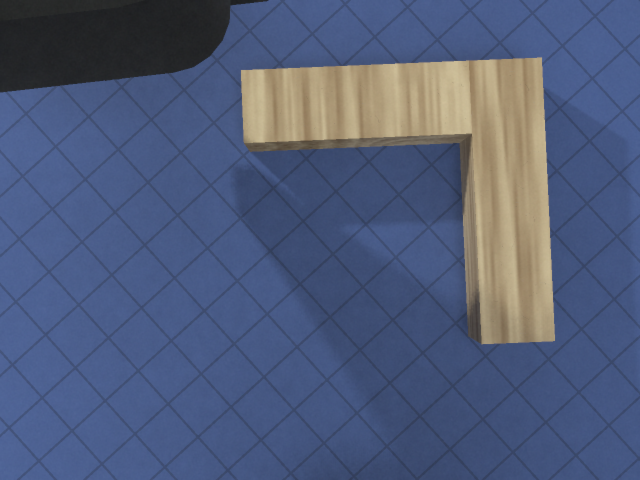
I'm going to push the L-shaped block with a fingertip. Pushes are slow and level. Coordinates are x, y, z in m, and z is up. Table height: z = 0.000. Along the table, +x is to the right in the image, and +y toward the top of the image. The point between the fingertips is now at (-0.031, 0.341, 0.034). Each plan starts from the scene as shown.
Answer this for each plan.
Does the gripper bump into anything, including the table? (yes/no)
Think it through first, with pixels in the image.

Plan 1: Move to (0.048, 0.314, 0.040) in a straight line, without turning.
Path of the gripper's tip: (111, 58) to (315, 126)
Height above the table: 0.034 m to 0.040 m
Nothing is in the way.
Answer: no

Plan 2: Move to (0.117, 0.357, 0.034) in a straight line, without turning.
Path of the gripper's tip: (111, 58) to (494, 17)
Height above the table: 0.034 m to 0.034 m
Nothing is in the way.
Answer: no
